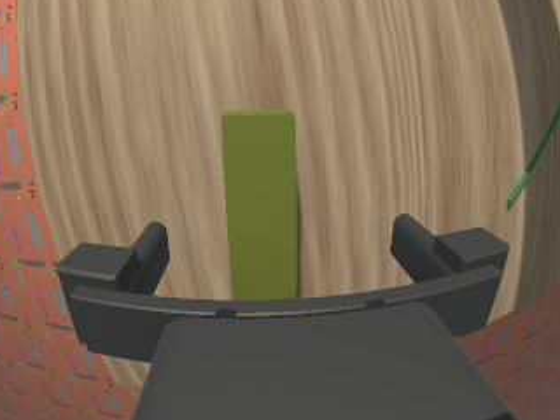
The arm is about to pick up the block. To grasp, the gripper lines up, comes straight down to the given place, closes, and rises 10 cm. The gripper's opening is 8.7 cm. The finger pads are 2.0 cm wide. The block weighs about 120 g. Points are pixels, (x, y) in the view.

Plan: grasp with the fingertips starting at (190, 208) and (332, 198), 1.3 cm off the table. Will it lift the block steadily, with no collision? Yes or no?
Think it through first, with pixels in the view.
Way in: clear.
The fingers overlap it by 2.0 cm from their tips.
Width at the pads: 3.8 cm
Once gripped, the pads press on it head-on.
Weight: about 120 g
Center of mass: (261, 207), 0.1 cm horizontally from the middle of where it's gripped
The pads can hold that.
Answer: Yes
